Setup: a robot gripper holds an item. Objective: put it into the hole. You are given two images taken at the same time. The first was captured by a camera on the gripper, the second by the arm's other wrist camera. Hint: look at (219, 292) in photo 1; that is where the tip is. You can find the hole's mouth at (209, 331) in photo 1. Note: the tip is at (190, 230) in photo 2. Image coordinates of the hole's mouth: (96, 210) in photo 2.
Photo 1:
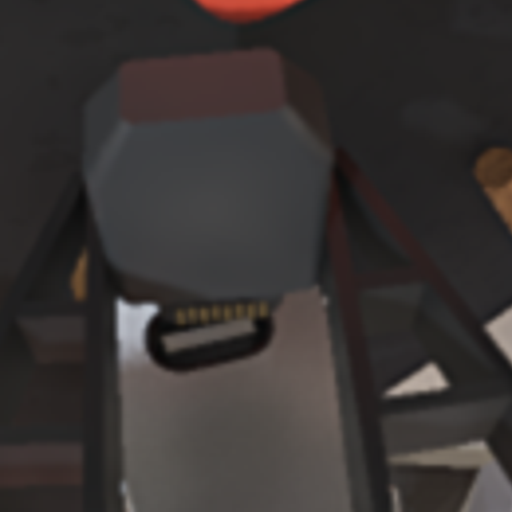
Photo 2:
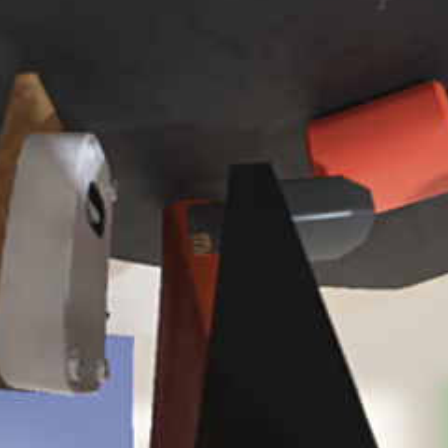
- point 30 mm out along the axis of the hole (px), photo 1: (209, 211)
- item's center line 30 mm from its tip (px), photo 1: (205, 133)
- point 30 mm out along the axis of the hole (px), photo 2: (239, 208)
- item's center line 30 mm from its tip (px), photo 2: (337, 218)
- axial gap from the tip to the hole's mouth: 0.0199 m
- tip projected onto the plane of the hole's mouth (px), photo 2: (94, 229)
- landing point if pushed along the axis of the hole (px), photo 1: (217, 361)

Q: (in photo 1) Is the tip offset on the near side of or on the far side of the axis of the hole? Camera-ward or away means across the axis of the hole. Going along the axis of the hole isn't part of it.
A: near side

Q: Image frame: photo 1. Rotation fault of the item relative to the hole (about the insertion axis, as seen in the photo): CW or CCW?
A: CW

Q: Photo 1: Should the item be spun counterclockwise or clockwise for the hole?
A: Counterclockwise

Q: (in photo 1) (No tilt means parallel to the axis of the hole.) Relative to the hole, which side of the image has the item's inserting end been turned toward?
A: Right

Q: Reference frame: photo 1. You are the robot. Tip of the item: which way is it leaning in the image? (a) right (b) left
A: a
